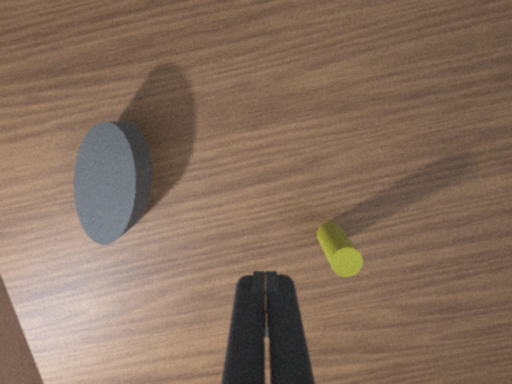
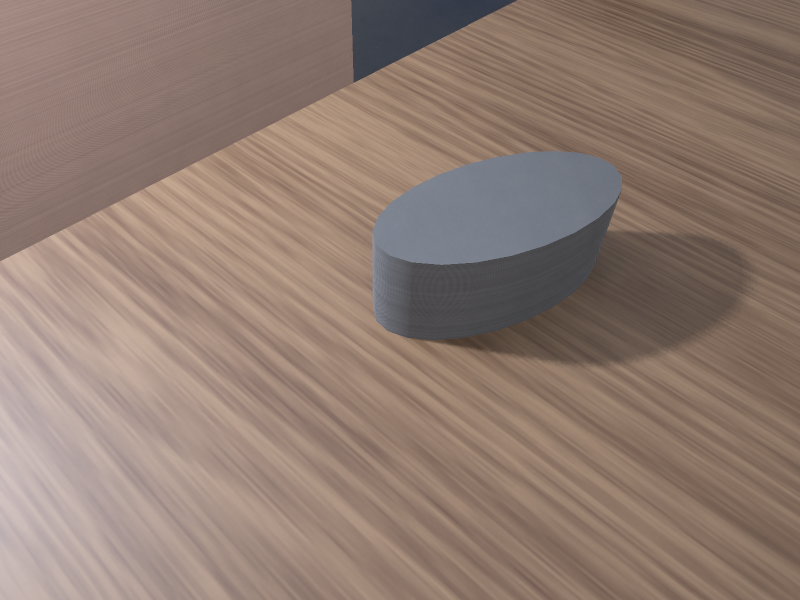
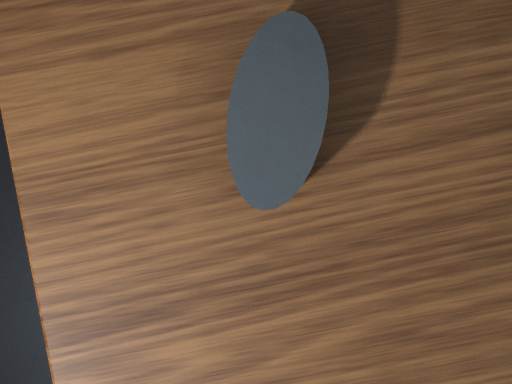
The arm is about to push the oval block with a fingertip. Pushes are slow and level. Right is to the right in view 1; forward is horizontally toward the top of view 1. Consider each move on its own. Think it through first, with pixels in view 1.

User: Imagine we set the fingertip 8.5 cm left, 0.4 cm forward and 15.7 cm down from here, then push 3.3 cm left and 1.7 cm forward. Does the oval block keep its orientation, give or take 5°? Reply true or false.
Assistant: Center of mass: (115, 181)
Path: (171, 201) to (134, 183)
Looking along the push, its line passes 0.2 cm right of the center of mass.
That leaves almost no lever to turn it.
Answer: true

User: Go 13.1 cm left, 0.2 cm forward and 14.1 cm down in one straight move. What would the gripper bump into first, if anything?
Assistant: Path of the gripper's tip: (265, 292) to (114, 207)
Height above the table: 16.5 cm to 2.4 cm
After 17.2 cm, a finger hits the oval block at (127, 200).
Answer: The oval block

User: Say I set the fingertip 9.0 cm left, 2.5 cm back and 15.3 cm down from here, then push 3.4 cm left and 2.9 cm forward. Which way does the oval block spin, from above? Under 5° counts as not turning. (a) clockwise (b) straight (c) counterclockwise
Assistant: Center of mass: (115, 181)
Path: (167, 232) to (128, 201)
Looking along the push, its line passes 1.1 cm left of the center of mass.
Pushing on the left turns it clockwise.
Answer: a

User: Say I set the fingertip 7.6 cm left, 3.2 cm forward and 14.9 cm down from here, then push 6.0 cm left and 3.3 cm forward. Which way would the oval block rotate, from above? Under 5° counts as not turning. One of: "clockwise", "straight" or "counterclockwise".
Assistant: Center of mass: (115, 181)
Path: (177, 172) to (106, 134)
Looking along the push, its line passes 3.3 cm right of the center of mass.
Pushing on the right turns it counterclockwise.
Answer: counterclockwise

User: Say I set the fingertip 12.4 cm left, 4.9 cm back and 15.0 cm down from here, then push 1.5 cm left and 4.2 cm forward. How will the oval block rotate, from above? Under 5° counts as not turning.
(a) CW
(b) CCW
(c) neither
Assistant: Center of mass: (115, 181)
Path: (131, 257) to (111, 215)
Looking along the push, its line passes 1.9 cm left of the center of mass.
Pushing on the left turns it clockwise.
Answer: a

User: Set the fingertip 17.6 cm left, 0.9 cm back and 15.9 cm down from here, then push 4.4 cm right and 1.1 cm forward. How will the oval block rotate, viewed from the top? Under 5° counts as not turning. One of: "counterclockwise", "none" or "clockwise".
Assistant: Center of mass: (115, 181)
Path: (76, 214) to (122, 203)
Looking along the push, its line passes 2.3 cm right of the center of mass.
Pushing on the right turns it counterclockwise.
Answer: counterclockwise

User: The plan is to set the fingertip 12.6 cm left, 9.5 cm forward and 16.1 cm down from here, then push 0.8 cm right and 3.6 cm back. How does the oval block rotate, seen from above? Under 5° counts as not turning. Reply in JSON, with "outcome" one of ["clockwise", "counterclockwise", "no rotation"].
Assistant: Center of mass: (115, 181)
Path: (120, 100) to (132, 141)
Looking along the push, its line passes 1.9 cm left of the center of mass.
Pushing on the left turns it clockwise.
Answer: {"outcome": "clockwise"}
